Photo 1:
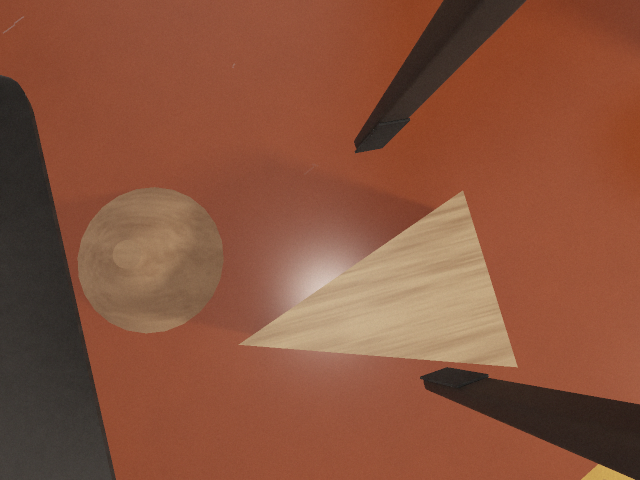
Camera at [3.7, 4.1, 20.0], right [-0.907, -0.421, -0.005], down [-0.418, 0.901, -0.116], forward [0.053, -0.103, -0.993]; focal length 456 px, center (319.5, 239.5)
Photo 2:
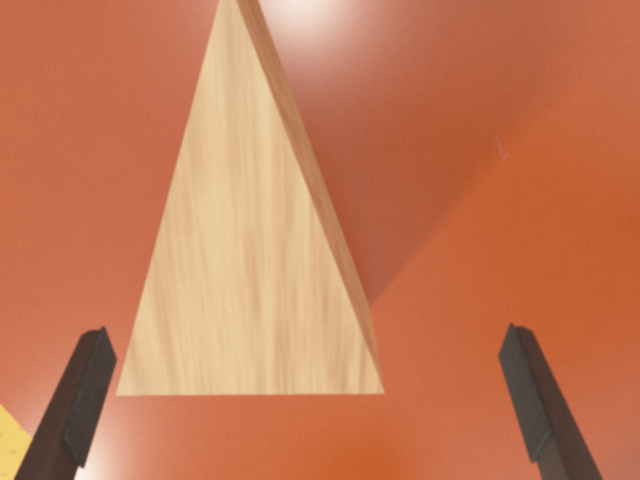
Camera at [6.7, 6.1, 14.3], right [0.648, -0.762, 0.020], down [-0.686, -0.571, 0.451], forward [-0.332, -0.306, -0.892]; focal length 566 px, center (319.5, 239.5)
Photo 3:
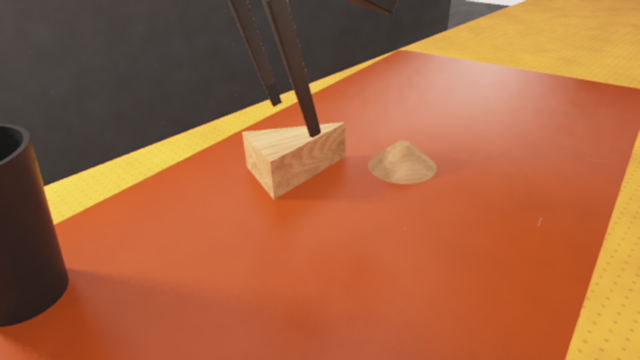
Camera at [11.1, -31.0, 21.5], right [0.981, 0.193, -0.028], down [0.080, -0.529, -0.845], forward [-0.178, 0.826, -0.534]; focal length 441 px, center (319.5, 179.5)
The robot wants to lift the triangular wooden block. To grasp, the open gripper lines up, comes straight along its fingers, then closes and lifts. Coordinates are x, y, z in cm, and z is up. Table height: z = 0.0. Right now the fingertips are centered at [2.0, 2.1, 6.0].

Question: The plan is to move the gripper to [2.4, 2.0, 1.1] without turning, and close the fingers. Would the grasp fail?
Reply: Yes

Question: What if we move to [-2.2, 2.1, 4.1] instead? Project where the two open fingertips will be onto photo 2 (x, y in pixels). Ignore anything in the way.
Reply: [42, 404] and [343, 401]

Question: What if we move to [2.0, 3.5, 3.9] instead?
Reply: [83, 243] and [426, 241]

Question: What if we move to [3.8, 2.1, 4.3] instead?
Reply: [188, 229] and [547, 228]

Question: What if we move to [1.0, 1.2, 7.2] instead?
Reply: [111, 449] and [521, 444]

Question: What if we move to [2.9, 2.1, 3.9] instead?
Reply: [166, 252] and [504, 250]
